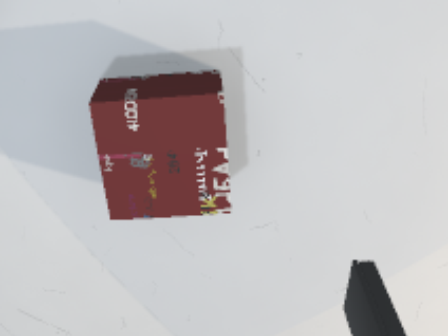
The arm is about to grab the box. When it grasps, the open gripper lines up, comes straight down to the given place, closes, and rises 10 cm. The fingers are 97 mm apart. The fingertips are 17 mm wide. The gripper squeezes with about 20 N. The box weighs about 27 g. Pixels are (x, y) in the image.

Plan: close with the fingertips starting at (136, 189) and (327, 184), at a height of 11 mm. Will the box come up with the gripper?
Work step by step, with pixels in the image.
Way in: a finger hits the box at (133, 218).
Answer: No
